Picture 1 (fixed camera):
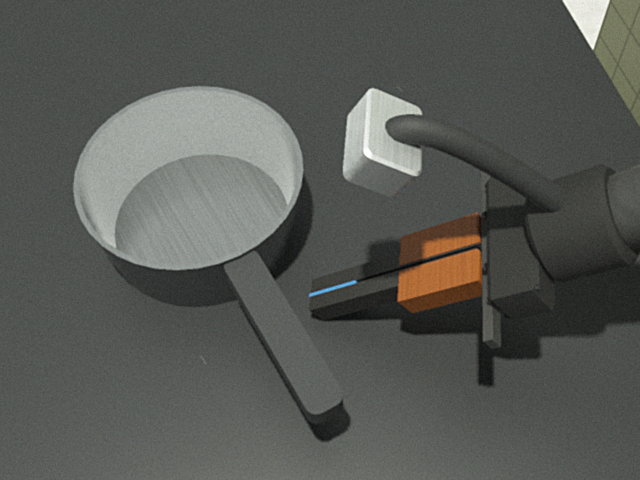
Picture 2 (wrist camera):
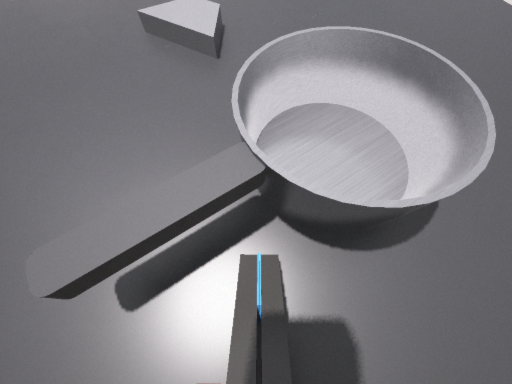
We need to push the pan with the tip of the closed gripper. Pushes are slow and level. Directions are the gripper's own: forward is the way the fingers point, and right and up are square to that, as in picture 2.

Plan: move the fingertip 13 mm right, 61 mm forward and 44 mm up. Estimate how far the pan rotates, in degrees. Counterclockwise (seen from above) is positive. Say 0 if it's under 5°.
-20

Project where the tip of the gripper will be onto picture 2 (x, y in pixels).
[276, 162]

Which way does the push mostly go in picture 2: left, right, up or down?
up
